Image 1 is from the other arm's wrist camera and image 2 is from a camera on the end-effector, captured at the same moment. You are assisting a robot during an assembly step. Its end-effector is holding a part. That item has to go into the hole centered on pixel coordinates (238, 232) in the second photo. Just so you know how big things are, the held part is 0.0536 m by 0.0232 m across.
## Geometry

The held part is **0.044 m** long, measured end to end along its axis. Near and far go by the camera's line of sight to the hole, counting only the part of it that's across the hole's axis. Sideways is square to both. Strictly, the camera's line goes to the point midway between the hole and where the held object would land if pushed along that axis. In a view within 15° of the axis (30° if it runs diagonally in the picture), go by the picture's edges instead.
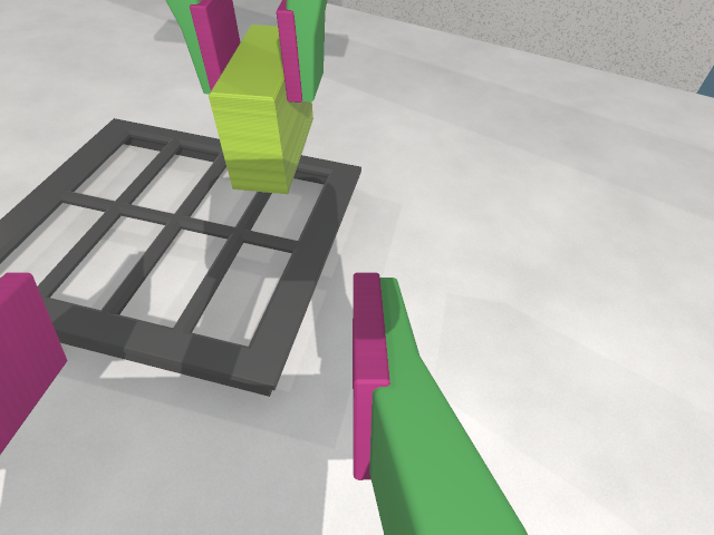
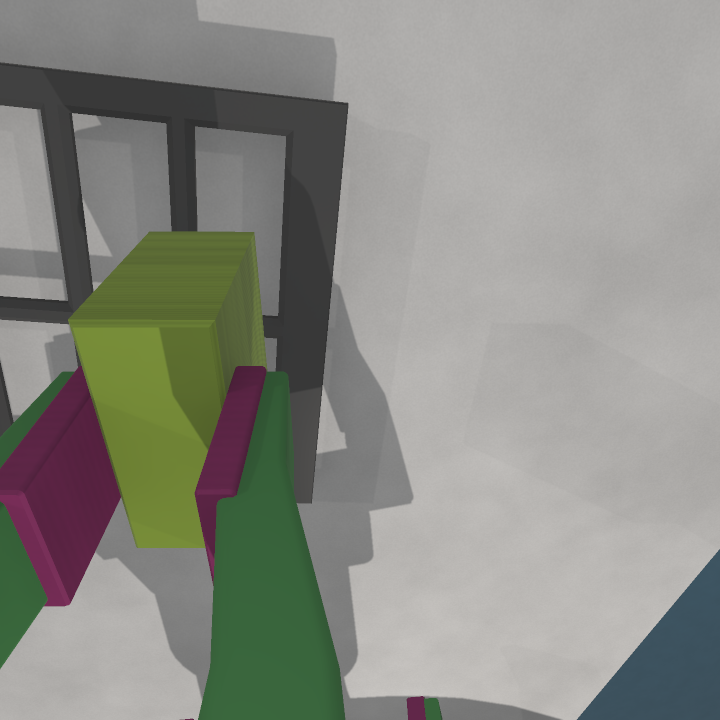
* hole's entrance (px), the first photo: (291, 197)
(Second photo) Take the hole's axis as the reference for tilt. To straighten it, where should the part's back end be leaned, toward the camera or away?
It should be leaned toward the camera.
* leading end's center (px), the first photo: (276, 153)
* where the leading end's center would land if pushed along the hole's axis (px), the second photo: (236, 281)
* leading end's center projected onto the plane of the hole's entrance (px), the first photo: (280, 215)
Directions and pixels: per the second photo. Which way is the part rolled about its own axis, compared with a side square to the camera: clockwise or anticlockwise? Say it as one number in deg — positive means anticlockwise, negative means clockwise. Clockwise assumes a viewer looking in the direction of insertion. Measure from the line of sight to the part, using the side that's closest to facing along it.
26
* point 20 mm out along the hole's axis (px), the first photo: (290, 165)
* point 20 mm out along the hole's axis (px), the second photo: (229, 253)
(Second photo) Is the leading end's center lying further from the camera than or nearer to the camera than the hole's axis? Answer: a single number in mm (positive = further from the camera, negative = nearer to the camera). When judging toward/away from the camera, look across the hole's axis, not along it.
14.7
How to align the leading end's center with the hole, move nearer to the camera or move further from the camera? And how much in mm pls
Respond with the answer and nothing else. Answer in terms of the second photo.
nearer, 14.7 mm
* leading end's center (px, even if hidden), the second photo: (217, 334)
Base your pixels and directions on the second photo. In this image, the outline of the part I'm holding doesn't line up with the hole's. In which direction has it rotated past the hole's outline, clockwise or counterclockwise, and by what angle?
Counterclockwise, 6°.
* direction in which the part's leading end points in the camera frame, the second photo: [-0.01, -0.53, 0.85]
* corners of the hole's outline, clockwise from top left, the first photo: (286, 162), (329, 171), (297, 237), (248, 227)
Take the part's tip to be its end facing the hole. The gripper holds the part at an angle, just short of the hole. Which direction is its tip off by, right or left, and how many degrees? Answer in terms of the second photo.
Right, 2 degrees
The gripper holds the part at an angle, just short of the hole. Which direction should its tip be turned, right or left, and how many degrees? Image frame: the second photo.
Left, 2 degrees
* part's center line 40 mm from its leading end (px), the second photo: (174, 438)
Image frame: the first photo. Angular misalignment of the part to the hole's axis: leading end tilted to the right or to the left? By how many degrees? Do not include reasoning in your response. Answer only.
right, 4°
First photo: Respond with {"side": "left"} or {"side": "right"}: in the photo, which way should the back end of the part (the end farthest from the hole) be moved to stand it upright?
{"side": "right"}
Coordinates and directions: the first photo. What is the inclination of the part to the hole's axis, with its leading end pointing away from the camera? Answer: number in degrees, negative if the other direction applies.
2
